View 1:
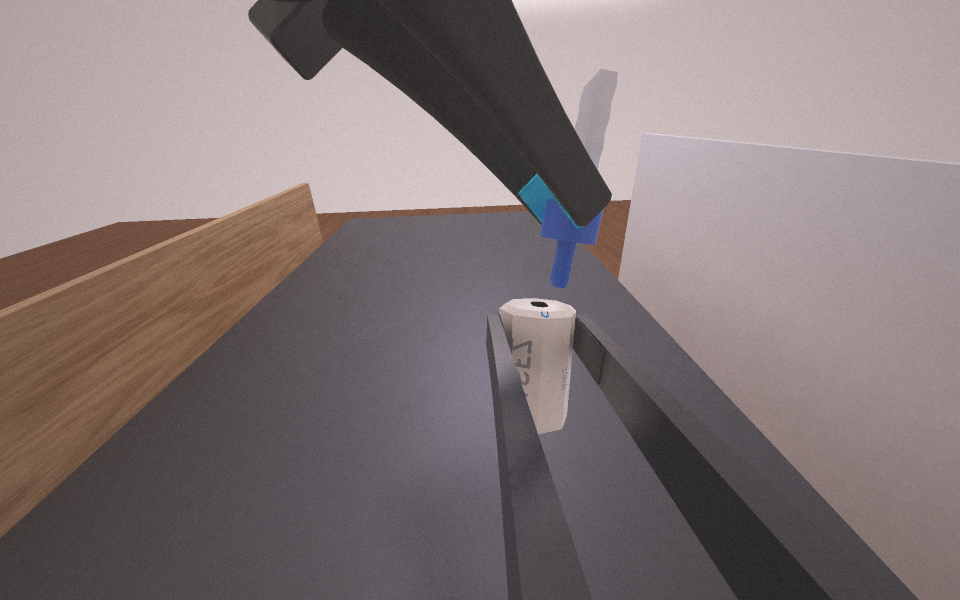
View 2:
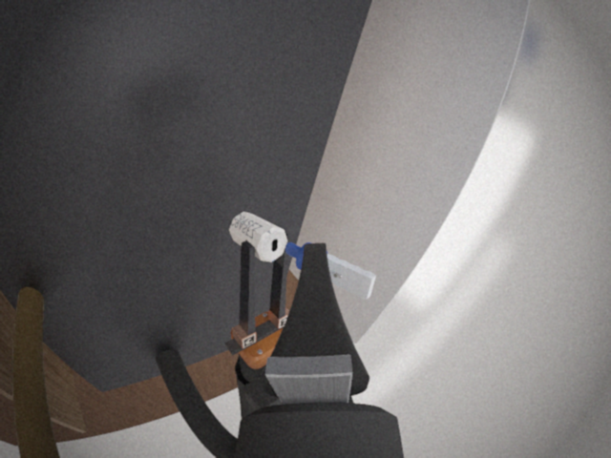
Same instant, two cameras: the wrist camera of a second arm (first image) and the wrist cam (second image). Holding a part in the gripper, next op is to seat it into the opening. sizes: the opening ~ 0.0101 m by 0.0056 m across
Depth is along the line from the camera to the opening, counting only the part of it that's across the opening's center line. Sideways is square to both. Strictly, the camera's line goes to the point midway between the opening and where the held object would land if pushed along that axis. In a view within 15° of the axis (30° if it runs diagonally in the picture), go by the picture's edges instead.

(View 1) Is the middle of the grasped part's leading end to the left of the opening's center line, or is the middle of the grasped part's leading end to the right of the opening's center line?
right

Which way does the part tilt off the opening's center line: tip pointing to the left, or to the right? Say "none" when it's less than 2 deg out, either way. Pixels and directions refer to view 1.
left

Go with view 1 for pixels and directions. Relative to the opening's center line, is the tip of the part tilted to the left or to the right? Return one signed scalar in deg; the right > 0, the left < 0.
-7

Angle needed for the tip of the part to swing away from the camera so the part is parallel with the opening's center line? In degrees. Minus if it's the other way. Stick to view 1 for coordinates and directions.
0

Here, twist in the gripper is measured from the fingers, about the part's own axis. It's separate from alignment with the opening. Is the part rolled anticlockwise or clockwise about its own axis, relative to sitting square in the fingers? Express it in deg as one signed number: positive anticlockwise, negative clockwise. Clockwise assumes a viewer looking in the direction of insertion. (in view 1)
-11

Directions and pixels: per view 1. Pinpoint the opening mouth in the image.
(539, 304)

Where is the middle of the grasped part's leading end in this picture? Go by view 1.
(558, 285)

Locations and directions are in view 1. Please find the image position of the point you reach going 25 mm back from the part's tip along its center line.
(571, 217)

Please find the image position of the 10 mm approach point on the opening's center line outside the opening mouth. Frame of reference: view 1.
(541, 277)

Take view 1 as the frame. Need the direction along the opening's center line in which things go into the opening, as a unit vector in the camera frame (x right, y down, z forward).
[-0.03, 0.98, 0.19]

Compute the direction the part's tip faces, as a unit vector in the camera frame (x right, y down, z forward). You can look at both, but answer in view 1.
[-0.15, 0.96, 0.22]

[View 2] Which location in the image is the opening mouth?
(274, 245)

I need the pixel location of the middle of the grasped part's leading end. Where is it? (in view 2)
(287, 247)

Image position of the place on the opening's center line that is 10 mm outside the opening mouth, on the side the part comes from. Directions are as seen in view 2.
(283, 250)

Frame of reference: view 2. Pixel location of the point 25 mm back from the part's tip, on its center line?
(314, 260)

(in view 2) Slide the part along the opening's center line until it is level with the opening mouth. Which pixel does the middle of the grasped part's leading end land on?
(281, 243)

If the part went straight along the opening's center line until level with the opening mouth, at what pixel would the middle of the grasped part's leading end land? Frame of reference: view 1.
(556, 305)
